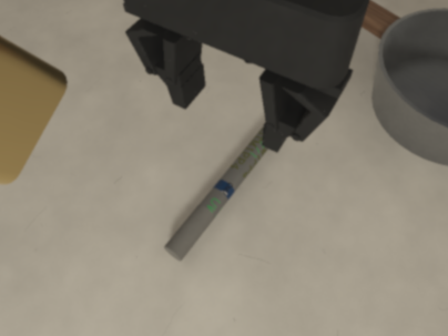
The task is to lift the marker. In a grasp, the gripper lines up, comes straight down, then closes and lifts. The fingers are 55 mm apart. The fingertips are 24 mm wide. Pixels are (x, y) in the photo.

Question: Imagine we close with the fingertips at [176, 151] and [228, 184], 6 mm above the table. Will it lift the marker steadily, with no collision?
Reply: No.
